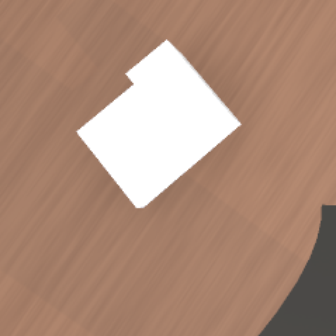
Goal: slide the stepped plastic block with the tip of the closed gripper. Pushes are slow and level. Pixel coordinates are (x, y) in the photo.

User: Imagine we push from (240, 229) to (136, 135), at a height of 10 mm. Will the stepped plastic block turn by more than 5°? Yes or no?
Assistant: Yes
